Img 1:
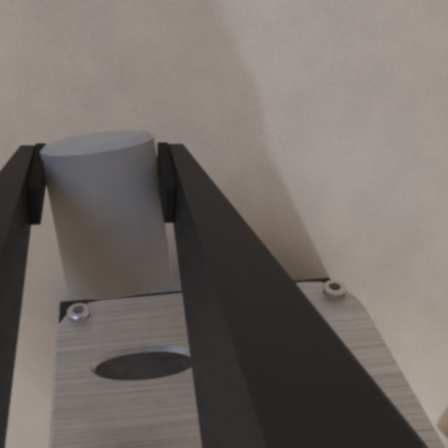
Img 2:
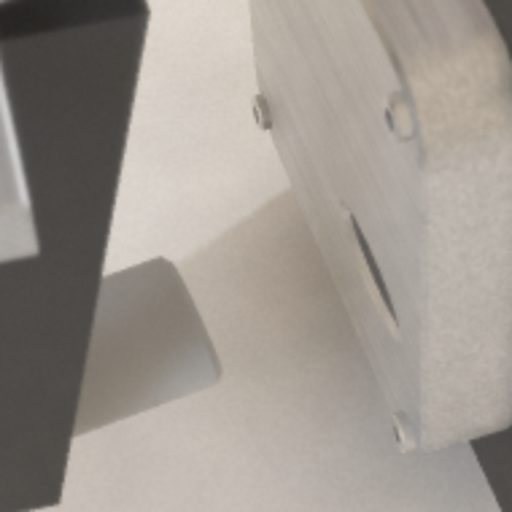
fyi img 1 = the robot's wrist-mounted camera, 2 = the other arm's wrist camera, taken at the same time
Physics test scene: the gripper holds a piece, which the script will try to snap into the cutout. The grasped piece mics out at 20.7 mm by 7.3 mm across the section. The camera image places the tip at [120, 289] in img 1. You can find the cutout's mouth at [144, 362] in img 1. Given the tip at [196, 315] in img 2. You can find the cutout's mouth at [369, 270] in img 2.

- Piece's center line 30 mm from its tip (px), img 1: [98, 150]
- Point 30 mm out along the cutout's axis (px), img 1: [136, 243]
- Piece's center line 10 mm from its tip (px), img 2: [120, 343]
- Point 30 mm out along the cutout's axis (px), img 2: [144, 334]
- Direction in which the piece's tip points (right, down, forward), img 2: [0.93, -0.33, 0.18]
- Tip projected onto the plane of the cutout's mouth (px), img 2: [378, 263]
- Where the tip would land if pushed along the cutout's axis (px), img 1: [127, 383]
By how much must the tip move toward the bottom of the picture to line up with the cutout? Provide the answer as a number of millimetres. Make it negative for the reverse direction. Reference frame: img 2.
0.5
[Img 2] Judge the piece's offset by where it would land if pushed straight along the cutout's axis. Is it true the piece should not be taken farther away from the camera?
No
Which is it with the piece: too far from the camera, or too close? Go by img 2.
Too close to the camera, 6.8 mm.
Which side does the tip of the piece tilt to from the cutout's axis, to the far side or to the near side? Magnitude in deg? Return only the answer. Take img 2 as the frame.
Far side, 1°
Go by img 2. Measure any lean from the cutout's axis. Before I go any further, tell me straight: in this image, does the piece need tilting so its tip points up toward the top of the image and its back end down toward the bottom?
No
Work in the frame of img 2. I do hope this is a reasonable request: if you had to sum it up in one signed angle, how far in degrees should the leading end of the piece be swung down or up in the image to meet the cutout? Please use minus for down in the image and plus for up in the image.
-4°
